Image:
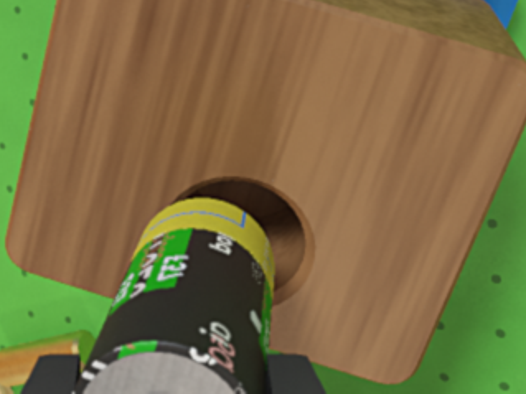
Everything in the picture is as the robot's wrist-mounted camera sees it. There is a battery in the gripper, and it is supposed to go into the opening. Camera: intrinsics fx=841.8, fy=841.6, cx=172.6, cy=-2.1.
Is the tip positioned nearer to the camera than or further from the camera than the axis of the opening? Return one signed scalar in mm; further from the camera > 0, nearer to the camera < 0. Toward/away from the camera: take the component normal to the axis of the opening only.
-3.8
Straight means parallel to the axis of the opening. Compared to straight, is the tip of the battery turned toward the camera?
No
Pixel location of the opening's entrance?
(236, 245)
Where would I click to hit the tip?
(205, 263)
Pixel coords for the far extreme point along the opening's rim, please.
(226, 302)
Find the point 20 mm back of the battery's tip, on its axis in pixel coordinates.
(191, 317)
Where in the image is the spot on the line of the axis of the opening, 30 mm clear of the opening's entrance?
(222, 347)
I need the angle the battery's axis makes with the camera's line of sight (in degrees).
26
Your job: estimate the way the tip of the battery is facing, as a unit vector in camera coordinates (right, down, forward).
[0.15, -0.14, 0.98]
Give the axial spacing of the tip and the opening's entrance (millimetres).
13.0
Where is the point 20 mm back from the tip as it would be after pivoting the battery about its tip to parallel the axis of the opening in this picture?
(191, 334)
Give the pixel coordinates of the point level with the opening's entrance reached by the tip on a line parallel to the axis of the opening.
(212, 225)
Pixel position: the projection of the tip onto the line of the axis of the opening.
(230, 285)
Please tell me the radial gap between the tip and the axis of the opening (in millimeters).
6.6
